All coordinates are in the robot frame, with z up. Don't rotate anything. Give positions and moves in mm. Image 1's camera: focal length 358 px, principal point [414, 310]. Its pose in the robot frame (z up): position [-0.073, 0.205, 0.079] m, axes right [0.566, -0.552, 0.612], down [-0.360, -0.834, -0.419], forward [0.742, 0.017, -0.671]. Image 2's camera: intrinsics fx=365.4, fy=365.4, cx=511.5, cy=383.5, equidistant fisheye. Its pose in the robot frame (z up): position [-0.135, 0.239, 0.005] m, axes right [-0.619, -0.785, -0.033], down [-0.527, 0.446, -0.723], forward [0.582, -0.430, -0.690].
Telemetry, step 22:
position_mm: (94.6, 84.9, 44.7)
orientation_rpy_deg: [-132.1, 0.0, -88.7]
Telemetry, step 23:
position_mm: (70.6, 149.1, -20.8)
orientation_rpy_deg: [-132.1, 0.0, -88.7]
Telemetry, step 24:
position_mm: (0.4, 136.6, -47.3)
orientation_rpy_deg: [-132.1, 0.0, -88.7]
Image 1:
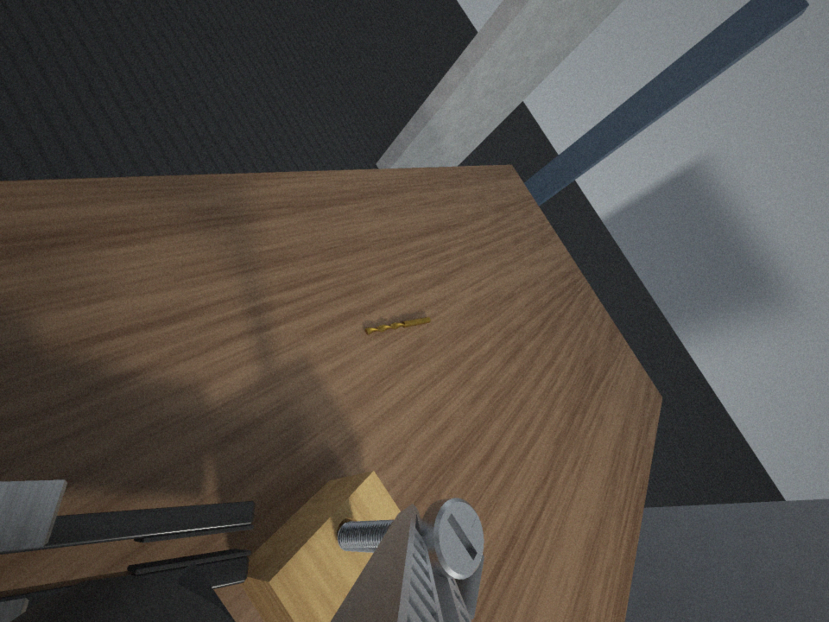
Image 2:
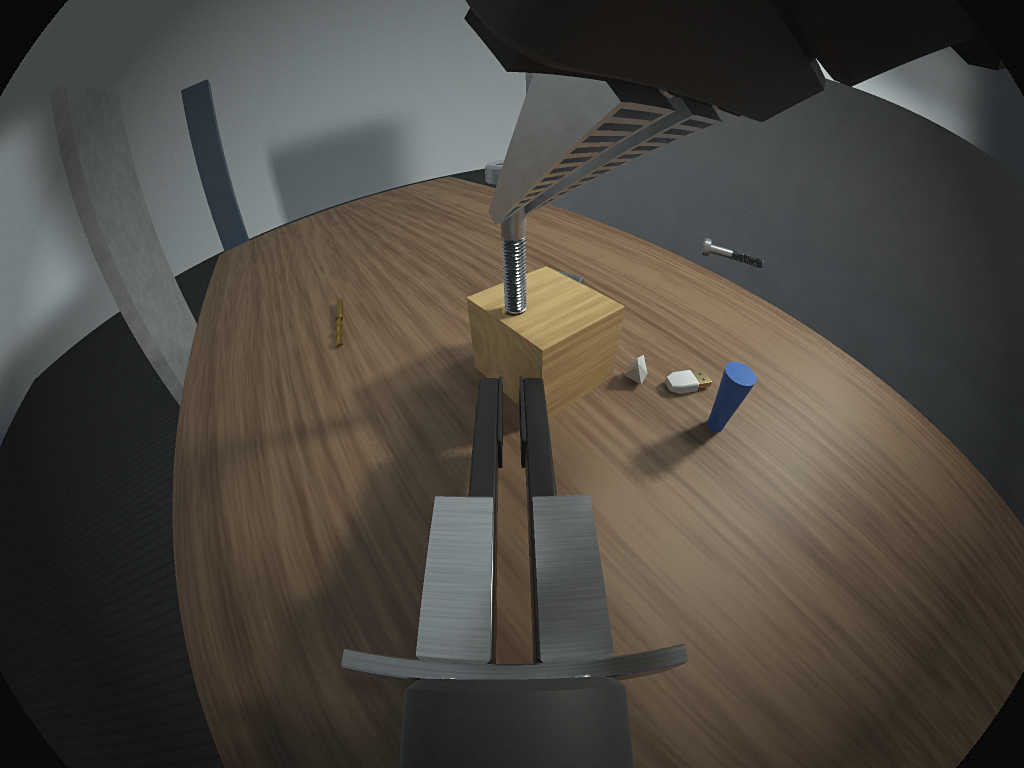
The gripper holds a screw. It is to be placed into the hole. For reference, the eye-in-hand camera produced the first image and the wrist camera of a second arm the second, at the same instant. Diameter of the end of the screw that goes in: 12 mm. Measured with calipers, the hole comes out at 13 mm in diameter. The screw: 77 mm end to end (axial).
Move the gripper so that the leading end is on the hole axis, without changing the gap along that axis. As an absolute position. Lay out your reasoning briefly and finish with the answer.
Now at (0.4, 136.6, -47.3)
Move by (1.8, 0.1, 0.0)
x: 0.4 + 1.8 = 2.2
y: 136.6 + 0.1 = 136.7
z: -47.3 + 0.0 = -47.3
So: (2.2, 136.7, -47.3)

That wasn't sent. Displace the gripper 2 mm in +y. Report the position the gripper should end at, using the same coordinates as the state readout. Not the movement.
(0.4, 138.6, -47.3)

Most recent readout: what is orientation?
[-132.1, 0.0, -88.7]
